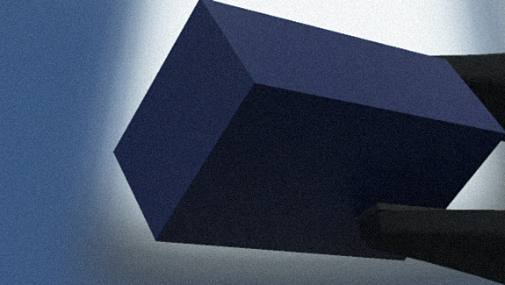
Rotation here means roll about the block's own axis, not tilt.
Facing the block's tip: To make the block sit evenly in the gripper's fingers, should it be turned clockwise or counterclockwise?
clockwise
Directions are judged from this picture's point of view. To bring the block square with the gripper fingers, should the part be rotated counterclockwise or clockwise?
clockwise
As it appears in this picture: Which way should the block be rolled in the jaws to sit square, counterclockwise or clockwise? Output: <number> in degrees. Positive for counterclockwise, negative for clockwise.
-20
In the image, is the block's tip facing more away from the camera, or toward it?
toward
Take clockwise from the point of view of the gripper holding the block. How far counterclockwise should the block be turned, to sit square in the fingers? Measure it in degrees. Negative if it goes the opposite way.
20
